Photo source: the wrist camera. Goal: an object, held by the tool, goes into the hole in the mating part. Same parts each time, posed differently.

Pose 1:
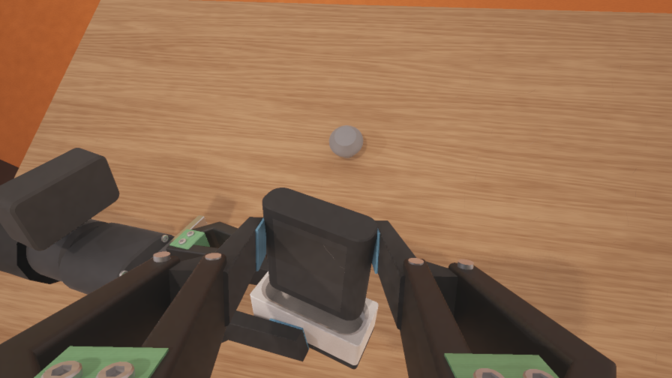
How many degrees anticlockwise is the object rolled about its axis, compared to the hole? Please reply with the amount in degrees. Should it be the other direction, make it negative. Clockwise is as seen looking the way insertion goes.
0
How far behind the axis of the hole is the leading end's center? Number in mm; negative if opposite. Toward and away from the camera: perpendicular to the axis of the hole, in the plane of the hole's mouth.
+2
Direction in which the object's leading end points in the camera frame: [-0.05, 0.79, 0.61]

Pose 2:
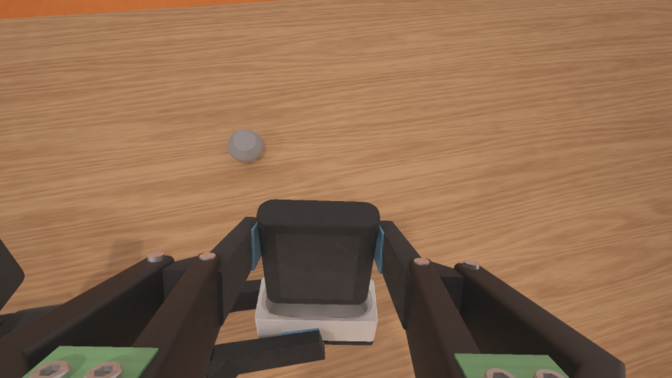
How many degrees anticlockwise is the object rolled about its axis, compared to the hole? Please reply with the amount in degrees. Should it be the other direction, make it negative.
0
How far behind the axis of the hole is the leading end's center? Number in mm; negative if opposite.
0
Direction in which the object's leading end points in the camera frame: [-0.04, 0.78, 0.63]

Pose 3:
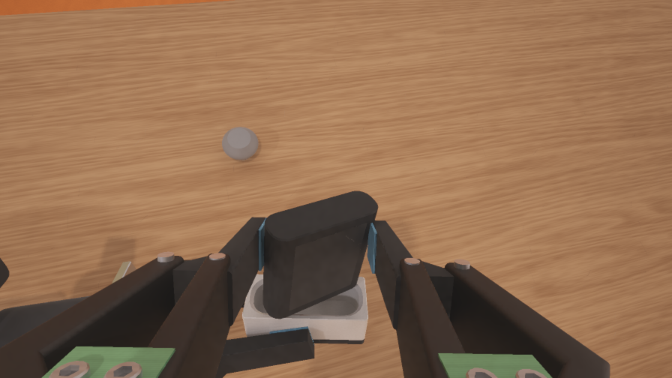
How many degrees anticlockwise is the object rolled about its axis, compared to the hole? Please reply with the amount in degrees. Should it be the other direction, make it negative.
+31
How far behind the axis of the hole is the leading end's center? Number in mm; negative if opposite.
+1
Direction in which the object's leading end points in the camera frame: [-0.13, 0.77, 0.62]

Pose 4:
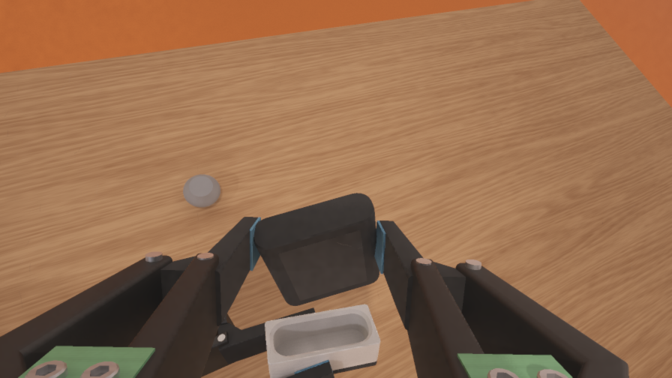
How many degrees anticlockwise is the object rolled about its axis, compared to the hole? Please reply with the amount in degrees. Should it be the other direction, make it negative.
+1
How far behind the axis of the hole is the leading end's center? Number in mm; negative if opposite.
+8
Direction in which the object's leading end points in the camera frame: [0.14, 0.65, 0.74]

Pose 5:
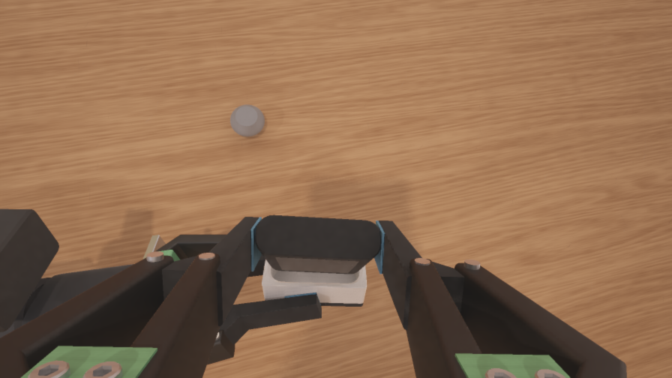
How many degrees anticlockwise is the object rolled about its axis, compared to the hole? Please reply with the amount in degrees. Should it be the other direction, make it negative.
0
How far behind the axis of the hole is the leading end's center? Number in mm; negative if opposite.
-8
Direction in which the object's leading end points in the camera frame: [-0.07, 0.32, 0.95]

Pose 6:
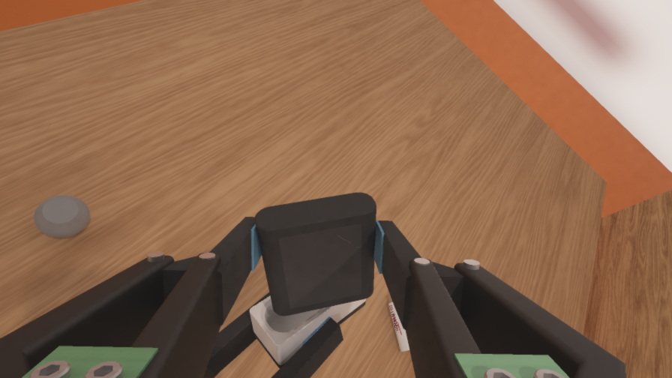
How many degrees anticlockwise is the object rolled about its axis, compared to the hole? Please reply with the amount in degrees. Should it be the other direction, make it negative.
-28
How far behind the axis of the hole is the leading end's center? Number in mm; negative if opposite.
-7
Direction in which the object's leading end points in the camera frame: [0.04, 0.83, 0.56]

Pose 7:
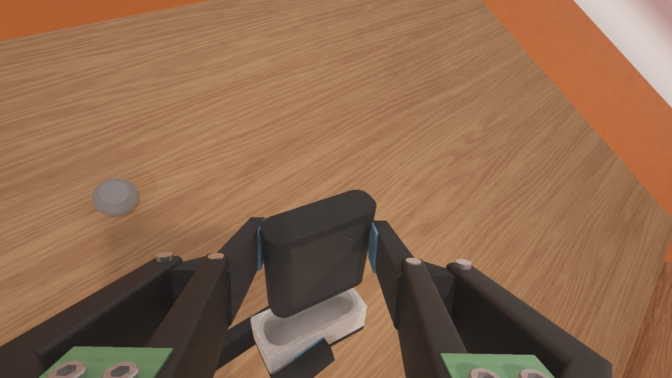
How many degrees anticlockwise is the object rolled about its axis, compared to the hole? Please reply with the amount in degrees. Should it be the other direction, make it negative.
-1
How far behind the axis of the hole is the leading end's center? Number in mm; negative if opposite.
-2
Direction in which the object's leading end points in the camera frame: [-0.06, 0.75, 0.66]

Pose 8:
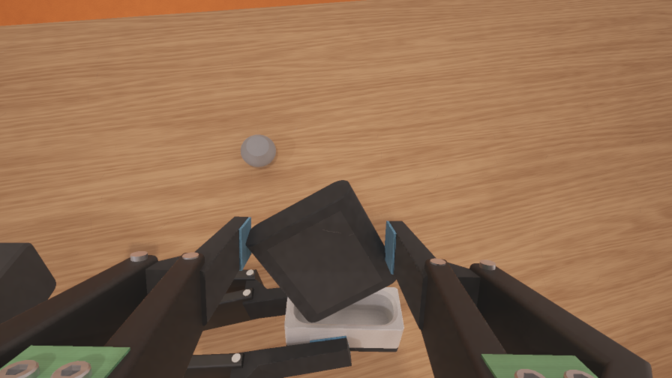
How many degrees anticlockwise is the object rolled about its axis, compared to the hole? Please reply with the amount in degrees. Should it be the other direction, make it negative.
+11
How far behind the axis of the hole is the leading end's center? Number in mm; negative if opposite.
-4
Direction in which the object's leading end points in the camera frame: [0.46, 0.76, 0.46]
